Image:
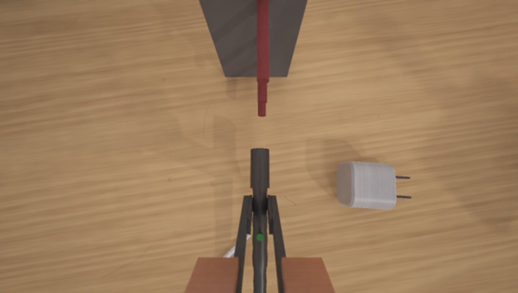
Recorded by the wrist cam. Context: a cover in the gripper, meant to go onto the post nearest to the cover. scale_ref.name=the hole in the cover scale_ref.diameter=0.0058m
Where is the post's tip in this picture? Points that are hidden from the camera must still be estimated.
(261, 115)

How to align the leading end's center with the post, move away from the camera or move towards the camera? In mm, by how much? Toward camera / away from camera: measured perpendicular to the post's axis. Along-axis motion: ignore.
Away, 3 mm

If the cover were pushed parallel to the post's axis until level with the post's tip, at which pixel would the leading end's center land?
(259, 114)

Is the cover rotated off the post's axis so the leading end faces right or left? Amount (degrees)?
Right, 0.1°

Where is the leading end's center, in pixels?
(259, 149)

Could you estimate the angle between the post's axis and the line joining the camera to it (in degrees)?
72.1°

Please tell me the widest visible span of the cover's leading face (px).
19 px

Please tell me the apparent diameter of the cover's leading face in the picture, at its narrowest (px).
3 px

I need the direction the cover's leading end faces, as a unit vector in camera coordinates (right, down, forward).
[0.00, -0.99, 0.15]

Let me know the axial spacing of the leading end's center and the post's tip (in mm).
23 mm

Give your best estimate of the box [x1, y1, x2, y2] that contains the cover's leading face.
[250, 147, 269, 150]

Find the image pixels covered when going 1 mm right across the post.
1.5
